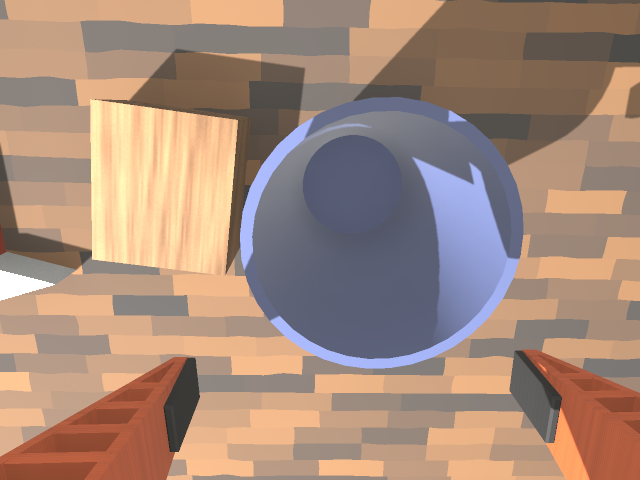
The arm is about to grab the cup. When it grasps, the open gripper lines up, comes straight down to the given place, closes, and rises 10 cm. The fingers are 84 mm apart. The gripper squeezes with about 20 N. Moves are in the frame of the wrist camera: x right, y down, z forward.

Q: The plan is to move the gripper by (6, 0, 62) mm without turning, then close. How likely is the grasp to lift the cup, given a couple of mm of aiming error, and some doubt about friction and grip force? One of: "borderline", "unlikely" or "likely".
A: unlikely

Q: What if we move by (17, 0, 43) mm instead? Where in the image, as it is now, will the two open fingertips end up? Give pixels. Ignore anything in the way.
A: (278, 340) and (506, 335)

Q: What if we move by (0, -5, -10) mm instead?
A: (187, 369) and (528, 361)

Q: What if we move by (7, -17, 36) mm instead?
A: (245, 297) and (485, 292)

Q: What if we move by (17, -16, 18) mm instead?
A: (268, 307) and (539, 301)
